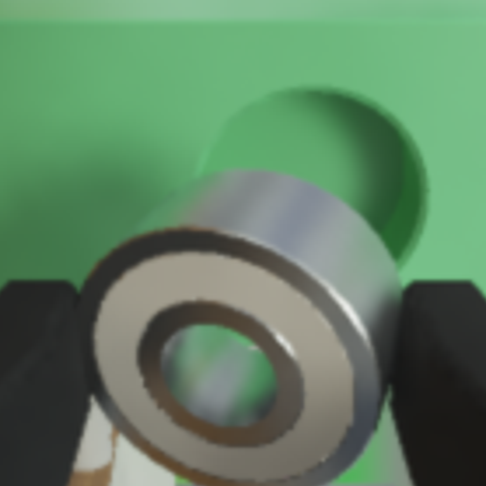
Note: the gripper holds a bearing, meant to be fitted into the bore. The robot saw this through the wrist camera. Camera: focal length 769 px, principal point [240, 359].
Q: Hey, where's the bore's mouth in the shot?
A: [308, 209]
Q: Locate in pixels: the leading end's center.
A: [262, 306]
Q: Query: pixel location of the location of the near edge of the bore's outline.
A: [295, 94]
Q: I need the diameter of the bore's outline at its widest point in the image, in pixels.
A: 227 px
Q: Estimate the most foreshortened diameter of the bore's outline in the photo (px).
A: 213 px
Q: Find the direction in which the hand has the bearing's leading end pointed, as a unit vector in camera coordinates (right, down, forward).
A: [0.33, -0.55, 0.77]
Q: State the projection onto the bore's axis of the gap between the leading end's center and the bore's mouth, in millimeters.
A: 36.1 mm
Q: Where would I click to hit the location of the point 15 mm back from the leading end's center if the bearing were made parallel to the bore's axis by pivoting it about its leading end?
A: [265, 364]
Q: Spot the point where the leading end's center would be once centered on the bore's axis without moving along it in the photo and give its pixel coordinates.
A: [329, 302]
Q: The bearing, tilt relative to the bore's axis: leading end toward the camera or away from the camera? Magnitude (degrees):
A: Toward, 2°
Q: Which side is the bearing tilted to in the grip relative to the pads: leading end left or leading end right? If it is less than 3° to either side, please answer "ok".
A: Right
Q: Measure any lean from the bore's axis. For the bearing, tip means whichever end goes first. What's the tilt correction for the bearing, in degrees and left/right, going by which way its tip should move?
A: 20° left
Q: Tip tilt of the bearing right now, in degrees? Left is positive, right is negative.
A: -20°
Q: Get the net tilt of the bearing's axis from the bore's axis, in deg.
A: 20°
